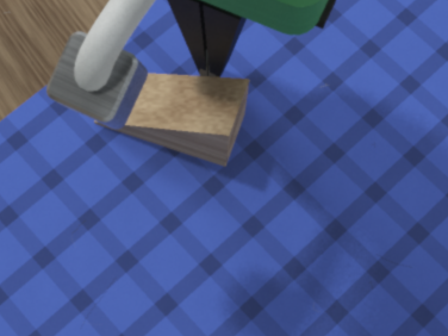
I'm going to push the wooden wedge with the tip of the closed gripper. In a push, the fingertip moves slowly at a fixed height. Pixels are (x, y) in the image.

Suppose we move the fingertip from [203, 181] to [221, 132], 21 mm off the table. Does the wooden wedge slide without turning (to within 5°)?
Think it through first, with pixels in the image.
In the image, it goes mostly up.
The center of mass is at [188, 114].
The push's line passes right of the center of mass.
Pushing up, right of the center of mass, turns it counterclockwise.
Answer: No.
